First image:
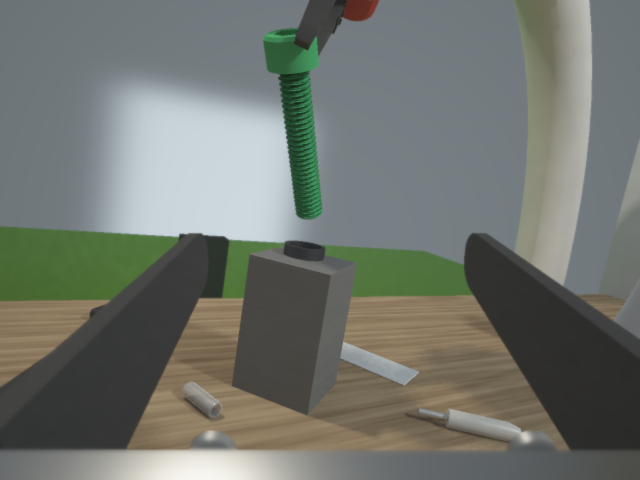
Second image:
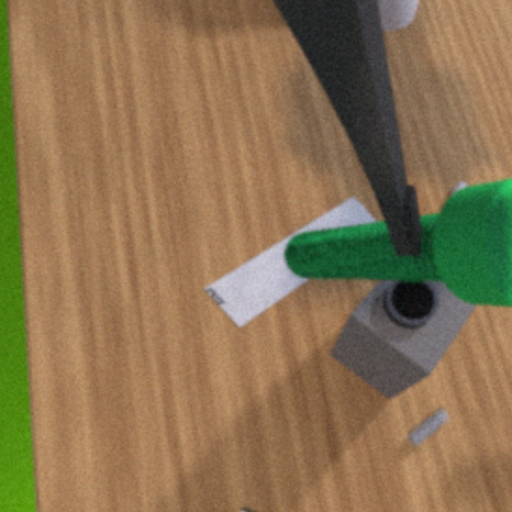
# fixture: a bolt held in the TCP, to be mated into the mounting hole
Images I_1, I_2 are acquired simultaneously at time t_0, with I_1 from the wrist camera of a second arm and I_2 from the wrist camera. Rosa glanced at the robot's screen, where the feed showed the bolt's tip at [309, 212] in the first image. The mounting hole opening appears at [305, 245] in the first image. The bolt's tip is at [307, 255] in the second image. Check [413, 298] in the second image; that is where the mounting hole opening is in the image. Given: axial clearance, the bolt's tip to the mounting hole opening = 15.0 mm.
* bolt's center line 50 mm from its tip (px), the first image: [302, 149]
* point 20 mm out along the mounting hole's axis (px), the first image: [310, 213]
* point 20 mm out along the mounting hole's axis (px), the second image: [425, 284]
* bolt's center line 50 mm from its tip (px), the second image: [371, 251]
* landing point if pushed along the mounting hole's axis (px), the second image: [304, 268]
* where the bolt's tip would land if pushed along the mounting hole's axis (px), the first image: [306, 232]
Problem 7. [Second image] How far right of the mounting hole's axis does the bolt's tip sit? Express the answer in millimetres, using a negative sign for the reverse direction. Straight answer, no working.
-49.6
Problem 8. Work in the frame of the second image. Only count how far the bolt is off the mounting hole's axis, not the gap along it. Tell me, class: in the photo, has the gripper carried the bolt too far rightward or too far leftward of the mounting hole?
It has carried it too far leftward.
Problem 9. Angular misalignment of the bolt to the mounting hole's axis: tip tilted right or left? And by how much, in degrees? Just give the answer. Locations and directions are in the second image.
left, 27.5°
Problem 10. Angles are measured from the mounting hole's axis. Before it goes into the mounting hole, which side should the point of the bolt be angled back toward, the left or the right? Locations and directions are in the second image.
It should be angled back toward the right.
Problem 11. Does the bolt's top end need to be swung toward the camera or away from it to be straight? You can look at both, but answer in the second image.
The top end needs to be swung away from the camera.
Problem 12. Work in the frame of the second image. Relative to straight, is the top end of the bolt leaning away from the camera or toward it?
It leans 10.1 degrees toward the camera.
